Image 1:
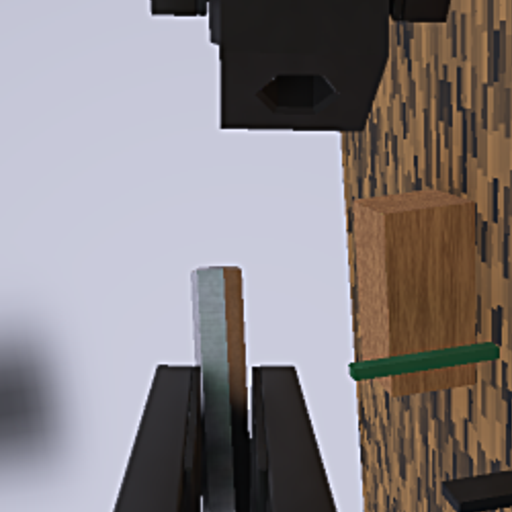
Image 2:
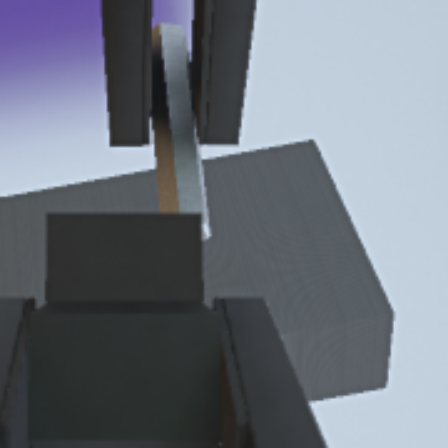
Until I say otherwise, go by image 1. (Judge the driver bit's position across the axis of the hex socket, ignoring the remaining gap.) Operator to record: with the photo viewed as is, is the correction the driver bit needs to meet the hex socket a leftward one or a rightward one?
Rightward

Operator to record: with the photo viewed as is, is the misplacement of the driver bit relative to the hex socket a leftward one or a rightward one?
Leftward

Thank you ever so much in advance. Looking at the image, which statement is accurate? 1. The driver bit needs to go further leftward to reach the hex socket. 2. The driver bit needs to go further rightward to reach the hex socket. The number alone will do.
2

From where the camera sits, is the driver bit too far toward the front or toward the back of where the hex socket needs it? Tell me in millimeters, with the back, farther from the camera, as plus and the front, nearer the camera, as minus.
+27.6 mm

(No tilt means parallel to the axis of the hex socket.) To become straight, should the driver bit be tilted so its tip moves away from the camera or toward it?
It should be tilted so its tip moves away from the camera.

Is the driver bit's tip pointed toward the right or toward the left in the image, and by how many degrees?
Toward the left, 3°

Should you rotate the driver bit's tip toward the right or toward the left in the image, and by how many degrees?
Toward the right, 3°

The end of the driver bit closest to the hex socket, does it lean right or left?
It leans left.
